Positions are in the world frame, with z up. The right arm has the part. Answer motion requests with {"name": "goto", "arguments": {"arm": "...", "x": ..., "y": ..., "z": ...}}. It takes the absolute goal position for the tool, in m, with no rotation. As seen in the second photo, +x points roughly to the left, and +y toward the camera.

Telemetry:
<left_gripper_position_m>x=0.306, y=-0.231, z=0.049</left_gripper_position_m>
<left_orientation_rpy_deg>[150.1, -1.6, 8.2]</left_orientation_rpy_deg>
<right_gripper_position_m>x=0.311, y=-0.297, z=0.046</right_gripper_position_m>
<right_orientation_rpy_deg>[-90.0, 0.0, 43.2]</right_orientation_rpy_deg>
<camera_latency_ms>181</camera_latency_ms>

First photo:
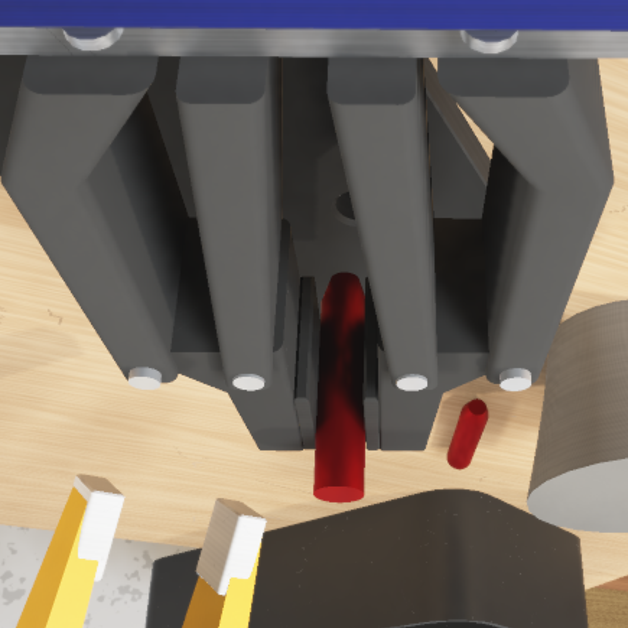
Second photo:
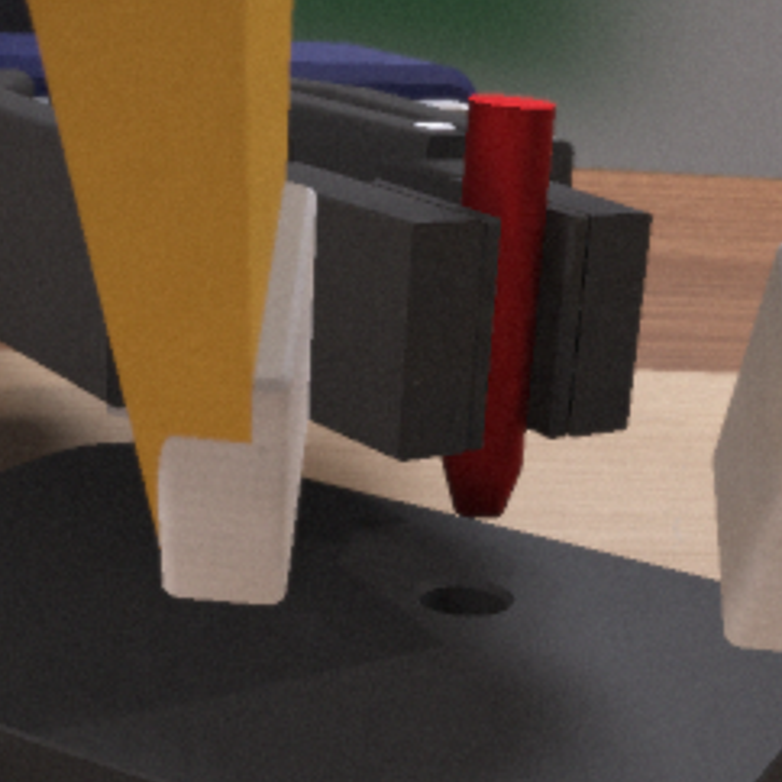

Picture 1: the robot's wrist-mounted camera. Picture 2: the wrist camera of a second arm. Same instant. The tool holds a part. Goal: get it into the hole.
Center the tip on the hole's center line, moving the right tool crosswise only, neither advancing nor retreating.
{"name": "goto", "arguments": {"arm": "right", "x": 0.312, "y": -0.303, "z": 0.046}}
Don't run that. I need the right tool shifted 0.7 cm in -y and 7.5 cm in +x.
{"name": "goto", "arguments": {"arm": "right", "x": 0.386, "y": -0.304, "z": 0.046}}
